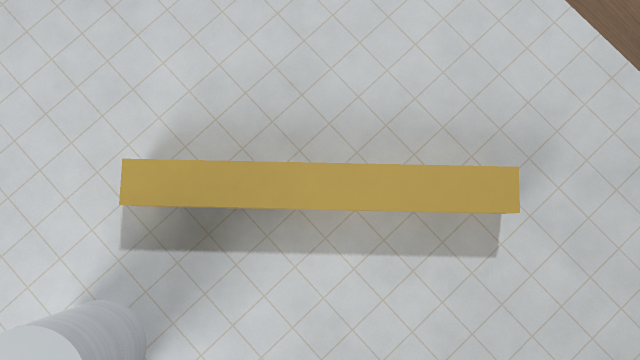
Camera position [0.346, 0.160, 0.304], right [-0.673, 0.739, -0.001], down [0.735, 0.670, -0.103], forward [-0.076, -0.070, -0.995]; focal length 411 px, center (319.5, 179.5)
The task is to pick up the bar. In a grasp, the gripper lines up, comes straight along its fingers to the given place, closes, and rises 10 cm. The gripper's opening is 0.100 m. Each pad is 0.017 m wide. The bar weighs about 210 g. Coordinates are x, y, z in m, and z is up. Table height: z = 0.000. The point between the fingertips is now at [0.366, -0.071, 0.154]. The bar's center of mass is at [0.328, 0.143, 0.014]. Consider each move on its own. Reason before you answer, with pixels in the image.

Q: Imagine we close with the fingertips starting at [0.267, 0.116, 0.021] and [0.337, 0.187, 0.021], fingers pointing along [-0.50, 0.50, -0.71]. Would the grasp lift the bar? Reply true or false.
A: Open fingertips: [350, 97] and [358, 240]
Their height above the table: 0.021 m
Way in: clear.
The fingers overlap it by 0.019 m from their tips.
Width at the pads: 0.030 m
Once gripped, the pads press on it head-on.
Weight: about 210 g
Center of mass: [319, 187]
The pads can hold that.
Answer: true

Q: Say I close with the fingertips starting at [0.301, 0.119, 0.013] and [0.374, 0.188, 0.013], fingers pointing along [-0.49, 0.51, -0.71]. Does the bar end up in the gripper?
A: Open fingertips: [320, 138] and [323, 280]
Their height above the table: 0.013 m
Way in: clear.
The fingers overlap it by 0.030 m from their tips.
Width at the pads: 0.031 m
Once gripped, the pads press on it head-on.
Weight: about 210 g
Center of mass: [319, 187]
The pads can hold that.
Answer: Yes

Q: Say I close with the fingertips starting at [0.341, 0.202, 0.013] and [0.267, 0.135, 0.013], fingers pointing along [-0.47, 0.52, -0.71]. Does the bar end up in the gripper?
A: Open fingertips: [369, 259] and [368, 118]
Their height above the table: 0.013 m
Way in: clear.
The fingers overlap it by 0.029 m from their tips.
Width at the pads: 0.031 m
Once gripped, the pads press on it head-on.
Weight: about 210 g
Center of mass: [319, 187]
The pads can hold that.
Answer: Yes

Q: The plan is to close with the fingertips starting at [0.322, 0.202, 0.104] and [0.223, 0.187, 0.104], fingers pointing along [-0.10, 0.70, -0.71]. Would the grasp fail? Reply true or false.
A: Open fingertips: [418, 244] and [525, 77]
Their height above the table: 0.104 m
Way in: clear.
Between the pads: nothing. They close 0.098 m to the side of it.
Answer: true

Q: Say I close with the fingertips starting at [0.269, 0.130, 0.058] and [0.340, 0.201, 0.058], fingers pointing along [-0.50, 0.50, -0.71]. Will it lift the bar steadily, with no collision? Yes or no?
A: Open fingertips: [368, 96] and [378, 261]
Their height above the table: 0.058 m
Way in: clear.
Between the pads: nothing. They close 0.034 m short of it.
Answer: No

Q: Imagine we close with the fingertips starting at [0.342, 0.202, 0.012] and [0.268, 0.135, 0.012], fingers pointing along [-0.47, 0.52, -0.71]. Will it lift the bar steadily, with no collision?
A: Open fingertips: [368, 260] and [366, 120]
Their height above the table: 0.012 m
Way in: clear.
The fingers overlap it by 0.032 m from their tips.
Width at the pads: 0.031 m
Once gripped, the pads press on it head-on.
Weight: about 210 g
Center of mass: [319, 187]
The pads can hold that.
Answer: Yes

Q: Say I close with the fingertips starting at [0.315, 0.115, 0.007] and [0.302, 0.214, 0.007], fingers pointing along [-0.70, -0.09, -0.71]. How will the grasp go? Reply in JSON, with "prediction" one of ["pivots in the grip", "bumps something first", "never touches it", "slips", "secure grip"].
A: Open fingertips: [303, 149] and [417, 227]
Their height above the table: 0.007 m
Way in: a finger hits the bar at [262, 179].
Answer: {"prediction": "bumps something first"}
